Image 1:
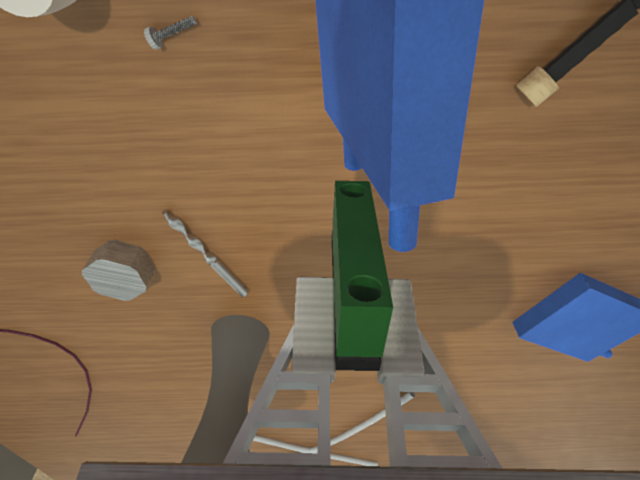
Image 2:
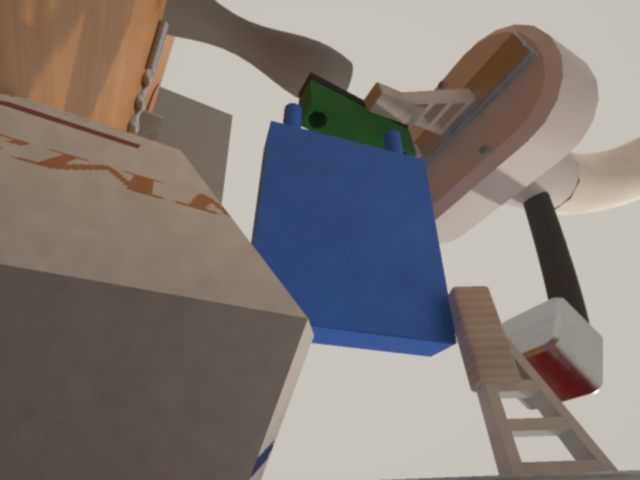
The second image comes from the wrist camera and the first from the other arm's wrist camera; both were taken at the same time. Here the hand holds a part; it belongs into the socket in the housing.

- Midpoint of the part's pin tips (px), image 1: (375, 200)
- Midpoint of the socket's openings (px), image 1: (358, 231)
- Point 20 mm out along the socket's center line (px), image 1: (366, 156)
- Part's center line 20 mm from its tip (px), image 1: (375, 127)
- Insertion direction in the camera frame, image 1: [-0.03, 0.78, 0.63]
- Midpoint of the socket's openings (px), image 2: (360, 140)
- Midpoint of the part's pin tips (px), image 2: (344, 122)
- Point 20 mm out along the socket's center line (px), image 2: (365, 175)
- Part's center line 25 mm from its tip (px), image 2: (345, 173)
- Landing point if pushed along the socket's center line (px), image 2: (343, 119)
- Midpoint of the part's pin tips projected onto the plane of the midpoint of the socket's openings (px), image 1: (374, 206)

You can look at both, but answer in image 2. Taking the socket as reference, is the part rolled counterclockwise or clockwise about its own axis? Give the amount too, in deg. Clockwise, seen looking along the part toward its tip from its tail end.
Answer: 12 degrees counterclockwise

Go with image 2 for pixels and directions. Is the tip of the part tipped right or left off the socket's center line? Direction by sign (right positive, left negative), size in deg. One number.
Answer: 4

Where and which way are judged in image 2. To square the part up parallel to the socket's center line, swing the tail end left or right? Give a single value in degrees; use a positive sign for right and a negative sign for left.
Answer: 4

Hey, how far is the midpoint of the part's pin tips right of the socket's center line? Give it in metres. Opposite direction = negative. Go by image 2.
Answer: -0.005

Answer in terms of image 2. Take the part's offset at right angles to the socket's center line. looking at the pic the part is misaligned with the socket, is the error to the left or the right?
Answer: to the left

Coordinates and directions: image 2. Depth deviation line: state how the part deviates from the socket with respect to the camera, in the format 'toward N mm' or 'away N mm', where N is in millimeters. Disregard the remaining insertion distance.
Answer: toward 11 mm

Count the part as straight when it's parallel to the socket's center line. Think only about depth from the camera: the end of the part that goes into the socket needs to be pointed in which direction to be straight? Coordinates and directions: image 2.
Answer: Away from the camera

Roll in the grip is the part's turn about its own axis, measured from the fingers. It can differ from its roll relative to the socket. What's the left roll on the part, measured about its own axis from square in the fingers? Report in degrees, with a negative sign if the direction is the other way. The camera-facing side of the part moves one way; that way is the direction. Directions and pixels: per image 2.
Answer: -16

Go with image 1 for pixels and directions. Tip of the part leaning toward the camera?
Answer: No

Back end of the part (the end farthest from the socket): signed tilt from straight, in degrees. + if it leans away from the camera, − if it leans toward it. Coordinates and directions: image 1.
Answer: -2°
